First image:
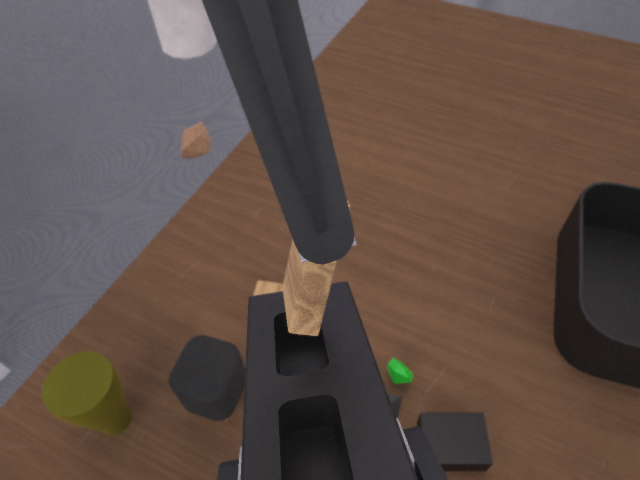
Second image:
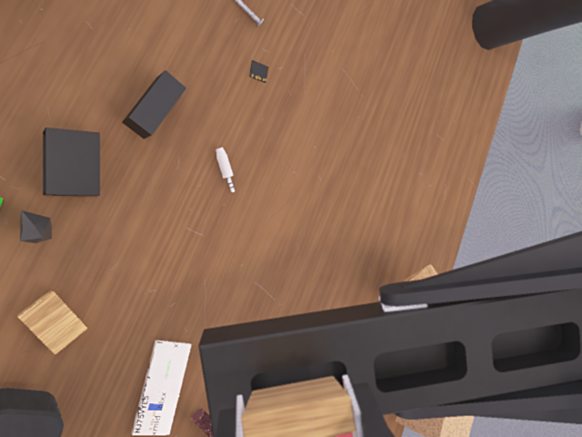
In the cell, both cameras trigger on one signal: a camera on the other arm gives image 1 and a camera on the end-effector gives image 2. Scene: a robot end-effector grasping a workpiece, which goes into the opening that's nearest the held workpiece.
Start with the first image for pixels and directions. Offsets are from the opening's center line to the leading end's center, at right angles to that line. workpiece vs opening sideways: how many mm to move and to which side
1.2 mm, left
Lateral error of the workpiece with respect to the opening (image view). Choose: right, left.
Right
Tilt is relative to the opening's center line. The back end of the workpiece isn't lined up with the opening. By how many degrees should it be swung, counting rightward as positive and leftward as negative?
-19°
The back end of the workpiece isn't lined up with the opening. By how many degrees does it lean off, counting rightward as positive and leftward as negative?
+19°
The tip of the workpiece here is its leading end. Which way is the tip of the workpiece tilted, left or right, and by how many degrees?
Left, 19 degrees
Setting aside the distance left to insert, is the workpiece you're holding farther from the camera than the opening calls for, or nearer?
Farther
